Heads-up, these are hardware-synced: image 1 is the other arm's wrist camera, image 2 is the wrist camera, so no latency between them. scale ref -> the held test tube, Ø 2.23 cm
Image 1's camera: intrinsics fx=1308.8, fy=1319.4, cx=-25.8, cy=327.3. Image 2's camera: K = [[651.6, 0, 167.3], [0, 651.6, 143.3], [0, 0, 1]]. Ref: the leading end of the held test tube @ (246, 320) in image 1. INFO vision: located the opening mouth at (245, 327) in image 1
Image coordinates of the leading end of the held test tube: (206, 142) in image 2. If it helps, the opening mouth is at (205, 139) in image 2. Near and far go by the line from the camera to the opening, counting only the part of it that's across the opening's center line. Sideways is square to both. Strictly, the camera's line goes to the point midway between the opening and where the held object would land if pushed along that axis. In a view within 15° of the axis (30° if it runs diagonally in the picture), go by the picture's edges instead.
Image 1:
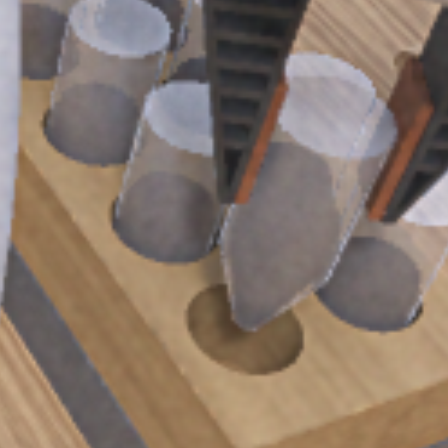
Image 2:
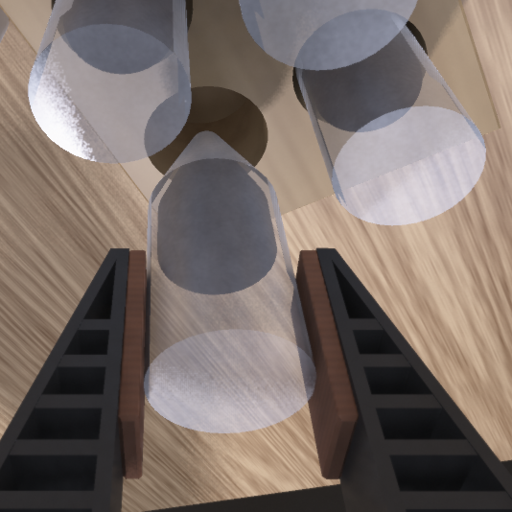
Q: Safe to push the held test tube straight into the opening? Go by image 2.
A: Yes. It's lined up and straight, so slide it straight in.
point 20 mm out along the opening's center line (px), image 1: (273, 259)
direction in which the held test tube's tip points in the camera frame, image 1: [-0.12, 0.65, 0.75]
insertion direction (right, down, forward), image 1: [-0.12, 0.65, 0.75]
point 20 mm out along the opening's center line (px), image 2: (211, 206)
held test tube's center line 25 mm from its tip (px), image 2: (214, 230)
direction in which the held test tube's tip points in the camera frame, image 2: [-0.01, -0.58, 0.81]
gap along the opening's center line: 1.6 mm
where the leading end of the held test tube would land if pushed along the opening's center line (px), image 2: (205, 137)
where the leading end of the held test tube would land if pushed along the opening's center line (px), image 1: (244, 326)

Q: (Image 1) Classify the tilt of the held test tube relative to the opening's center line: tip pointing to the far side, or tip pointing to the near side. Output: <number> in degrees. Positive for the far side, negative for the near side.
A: -0.2

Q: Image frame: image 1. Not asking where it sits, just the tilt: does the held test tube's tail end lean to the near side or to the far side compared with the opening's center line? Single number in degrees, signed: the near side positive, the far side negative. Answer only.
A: -0.2
